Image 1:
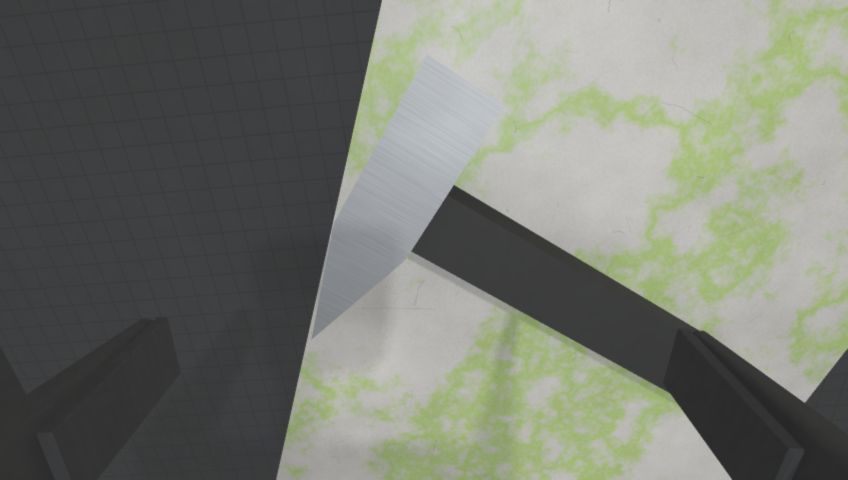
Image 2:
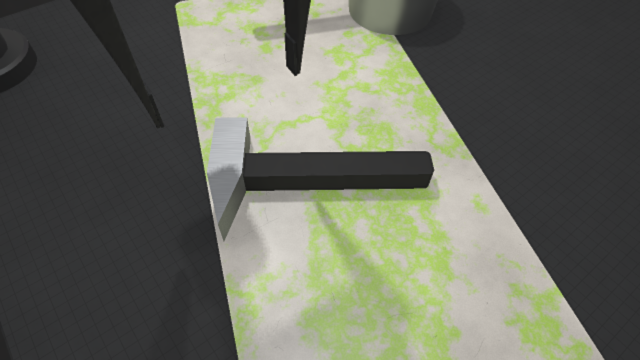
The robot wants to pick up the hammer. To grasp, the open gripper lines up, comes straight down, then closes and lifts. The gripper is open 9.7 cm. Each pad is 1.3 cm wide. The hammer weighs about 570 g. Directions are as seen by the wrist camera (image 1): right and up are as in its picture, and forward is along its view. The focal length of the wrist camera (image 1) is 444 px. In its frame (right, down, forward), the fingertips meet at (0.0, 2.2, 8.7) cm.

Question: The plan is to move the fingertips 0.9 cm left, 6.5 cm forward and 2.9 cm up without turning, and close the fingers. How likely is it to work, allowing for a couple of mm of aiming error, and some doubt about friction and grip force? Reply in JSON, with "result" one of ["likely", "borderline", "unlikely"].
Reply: {"result": "borderline"}
